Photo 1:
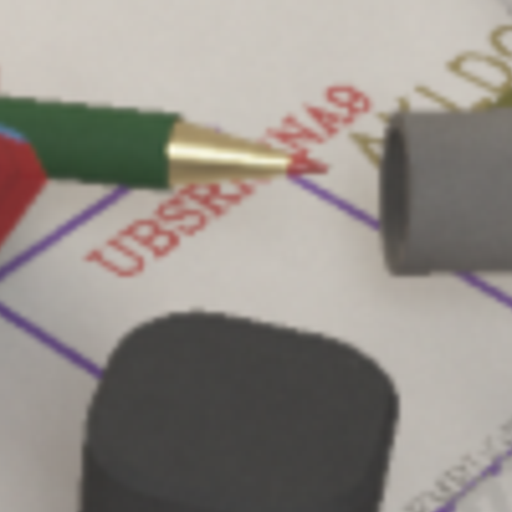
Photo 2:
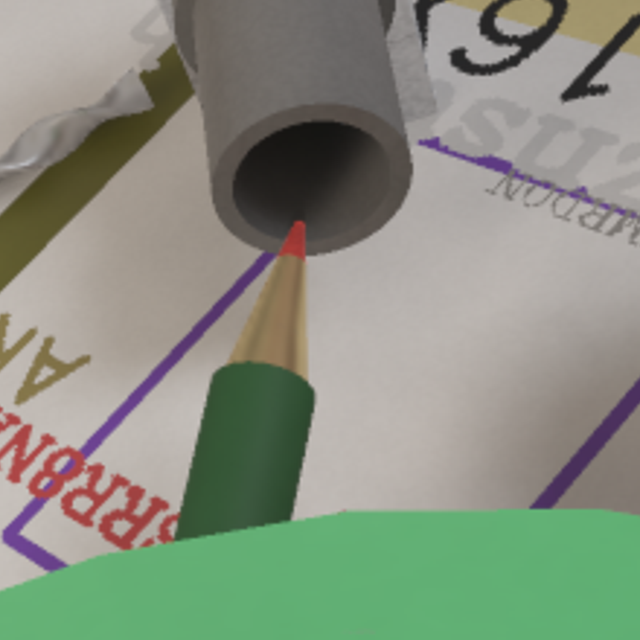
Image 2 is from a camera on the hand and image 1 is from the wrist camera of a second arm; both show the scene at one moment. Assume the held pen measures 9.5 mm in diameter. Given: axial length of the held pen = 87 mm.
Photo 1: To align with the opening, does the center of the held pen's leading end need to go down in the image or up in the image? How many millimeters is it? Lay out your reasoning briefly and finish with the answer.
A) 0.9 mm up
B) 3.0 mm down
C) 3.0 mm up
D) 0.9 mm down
Leading end at x=328, y=168, opening at x=394, y=193
Gap along the axis ≈ 8.0 mm
Pushed straight in, it lands at x=395, y=167
Its miss has a component of 25.5 px up in the image
Scale that way ≈ 8.54 px/mm
Offset = 25.5 / 8.54 = 3.0 mm
=> B

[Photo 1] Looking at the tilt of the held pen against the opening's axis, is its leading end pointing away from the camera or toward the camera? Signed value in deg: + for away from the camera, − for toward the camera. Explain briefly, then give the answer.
If it were straight, the held pen would be seen about 80° from end-on
It's seen about 98° from end-on
Its rear end leans 98 - 80 = 18° away from the camera, so its leading end points toward the camera
=> -18

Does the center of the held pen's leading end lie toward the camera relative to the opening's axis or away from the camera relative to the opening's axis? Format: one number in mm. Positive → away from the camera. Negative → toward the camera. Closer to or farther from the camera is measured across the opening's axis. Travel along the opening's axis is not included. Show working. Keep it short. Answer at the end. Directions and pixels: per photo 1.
Photo 1: leading end at x=328, y=168, opening at x=394, y=193
Photo 2: leading end at x=299, y=223, opening at x=311, y=183
Let g be the gap along the axis, d the offset away from photo 1's camera, and s the offset downward in photo 1
s ≈ -3.0 mm
In photo 1 it looks 7.7 mm out along the axis: 0.98 g + 0.2 d = 7.7
In photo 2 it looks -1.7 mm across the axis (right is positive): -0.68 d + 0.73 s = -1.7
Solving: g = 8.0 mm, d = -0.7 mm
=> -0.7

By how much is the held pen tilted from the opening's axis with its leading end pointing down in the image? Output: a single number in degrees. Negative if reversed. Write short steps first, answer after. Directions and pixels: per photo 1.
Leading end at x=328, y=168
30 mm back along its center line: x=82, y=143
If it were straight, that would be at x=75, y=172
The difference has a component of 29.5 px up in the image
At about 8.49 px/mm, that's 29.5 / 8.49 = 3.5 mm
Its rear end leans asin(3.5 / 30) = 7° that way, so its leading end points down in the image
=> 7

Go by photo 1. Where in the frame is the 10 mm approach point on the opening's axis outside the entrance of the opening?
x=310, y=194

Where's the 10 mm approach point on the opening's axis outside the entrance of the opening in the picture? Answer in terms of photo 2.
x=323, y=254

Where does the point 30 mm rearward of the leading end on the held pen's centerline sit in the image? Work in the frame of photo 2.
x=238, y=503

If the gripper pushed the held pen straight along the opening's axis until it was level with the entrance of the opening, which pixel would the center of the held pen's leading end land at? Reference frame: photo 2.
x=291, y=166

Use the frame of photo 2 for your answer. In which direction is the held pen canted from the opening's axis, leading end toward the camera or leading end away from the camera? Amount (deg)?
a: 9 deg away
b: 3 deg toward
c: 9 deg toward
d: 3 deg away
c

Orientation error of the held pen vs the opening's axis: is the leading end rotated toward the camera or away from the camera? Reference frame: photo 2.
toward
